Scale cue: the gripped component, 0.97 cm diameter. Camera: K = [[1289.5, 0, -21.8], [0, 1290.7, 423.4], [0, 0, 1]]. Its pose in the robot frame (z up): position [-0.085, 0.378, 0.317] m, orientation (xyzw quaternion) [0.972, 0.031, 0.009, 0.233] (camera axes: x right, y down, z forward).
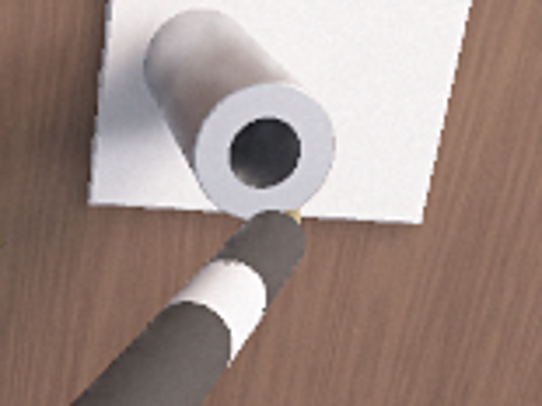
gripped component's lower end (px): (297, 211)
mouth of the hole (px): (264, 153)
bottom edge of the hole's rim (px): (261, 188)
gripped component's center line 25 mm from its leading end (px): (268, 247)
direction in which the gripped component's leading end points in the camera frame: [0.38, -0.35, 0.86]
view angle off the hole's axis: 19°
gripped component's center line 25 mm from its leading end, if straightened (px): (337, 265)
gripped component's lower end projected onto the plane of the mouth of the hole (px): (254, 151)
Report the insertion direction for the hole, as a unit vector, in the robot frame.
[0.00, 0.00, -1.00]
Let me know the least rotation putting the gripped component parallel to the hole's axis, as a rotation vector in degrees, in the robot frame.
[3, 23, 0]
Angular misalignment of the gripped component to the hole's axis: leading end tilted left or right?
right
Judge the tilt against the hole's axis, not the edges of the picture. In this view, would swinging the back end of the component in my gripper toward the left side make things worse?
Yes
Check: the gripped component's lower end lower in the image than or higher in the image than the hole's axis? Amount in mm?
0.3 mm higher
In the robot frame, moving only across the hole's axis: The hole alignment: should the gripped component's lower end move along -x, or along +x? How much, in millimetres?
1.9 mm +x
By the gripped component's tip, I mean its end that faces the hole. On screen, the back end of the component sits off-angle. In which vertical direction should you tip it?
Down
